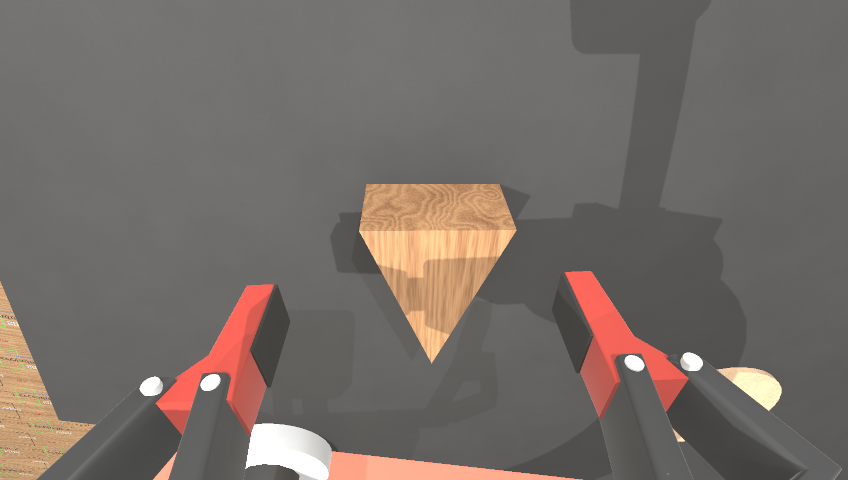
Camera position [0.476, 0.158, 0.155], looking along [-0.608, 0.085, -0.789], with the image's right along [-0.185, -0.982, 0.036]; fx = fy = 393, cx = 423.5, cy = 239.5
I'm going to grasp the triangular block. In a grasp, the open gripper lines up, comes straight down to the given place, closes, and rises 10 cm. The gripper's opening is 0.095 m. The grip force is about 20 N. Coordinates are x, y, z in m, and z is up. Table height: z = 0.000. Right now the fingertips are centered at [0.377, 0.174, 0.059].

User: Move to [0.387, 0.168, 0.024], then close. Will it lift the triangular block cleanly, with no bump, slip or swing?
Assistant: Yes.

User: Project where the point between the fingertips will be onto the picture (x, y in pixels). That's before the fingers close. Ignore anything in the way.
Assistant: [429, 215]
